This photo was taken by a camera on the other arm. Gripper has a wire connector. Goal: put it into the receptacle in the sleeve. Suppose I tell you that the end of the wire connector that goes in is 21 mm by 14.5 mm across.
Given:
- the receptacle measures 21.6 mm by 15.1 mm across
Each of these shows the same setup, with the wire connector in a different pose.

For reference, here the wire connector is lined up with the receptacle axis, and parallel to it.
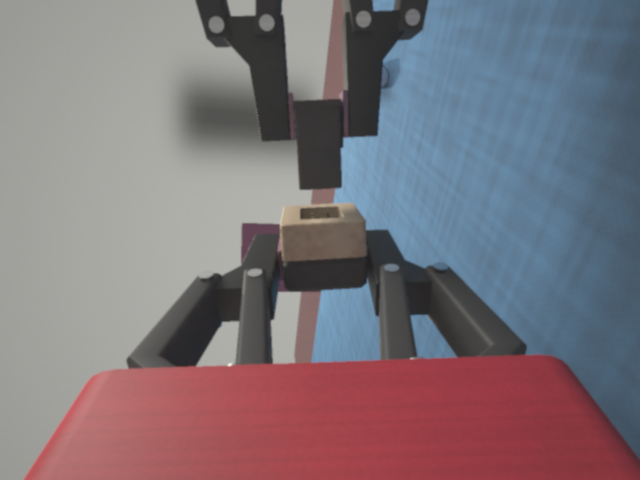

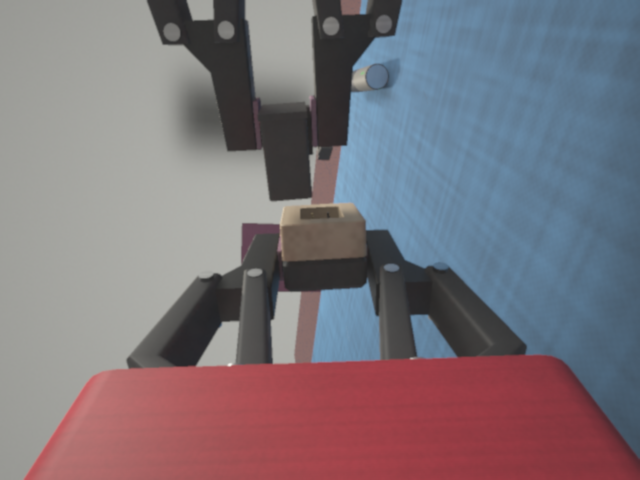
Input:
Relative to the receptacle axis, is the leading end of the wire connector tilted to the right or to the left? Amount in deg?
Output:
Right, 1.6°
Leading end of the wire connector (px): (291, 190)
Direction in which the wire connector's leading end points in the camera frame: [0.06, 0.90, 0.43]

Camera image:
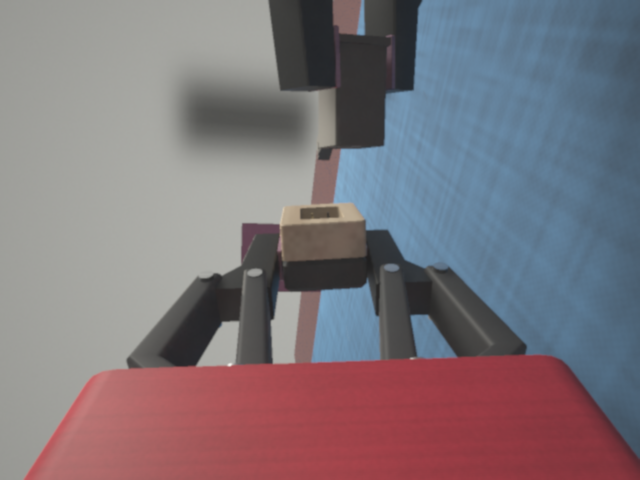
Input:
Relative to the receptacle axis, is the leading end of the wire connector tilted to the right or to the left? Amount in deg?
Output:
Left, 2.2°
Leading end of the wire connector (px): (349, 147)
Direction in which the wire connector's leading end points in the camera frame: [0.00, 0.98, 0.18]

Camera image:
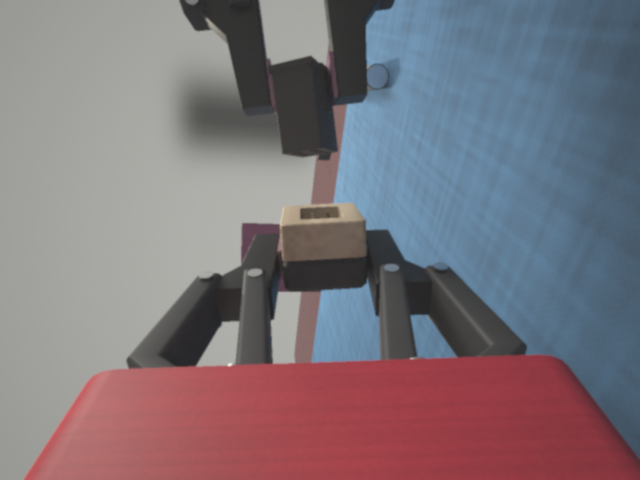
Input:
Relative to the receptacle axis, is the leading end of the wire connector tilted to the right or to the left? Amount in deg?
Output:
Right, 4.4°
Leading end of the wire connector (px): (311, 153)
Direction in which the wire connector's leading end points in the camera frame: [0.12, 0.99, 0.10]

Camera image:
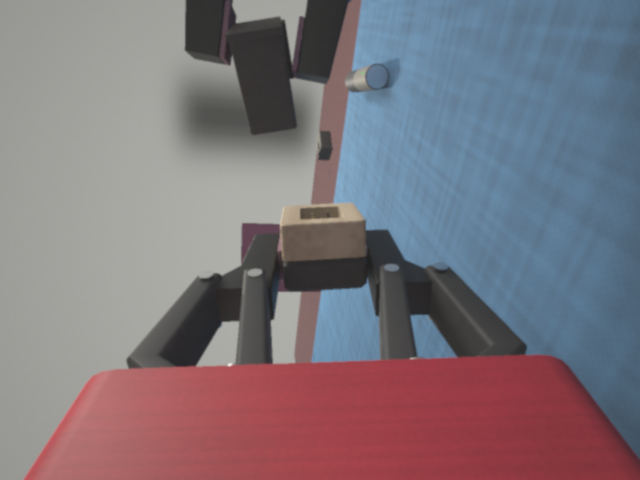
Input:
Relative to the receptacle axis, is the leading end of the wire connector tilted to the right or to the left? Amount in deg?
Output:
Right, 6.0°
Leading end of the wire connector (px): (274, 121)
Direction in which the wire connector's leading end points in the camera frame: [0.13, 0.81, 0.57]
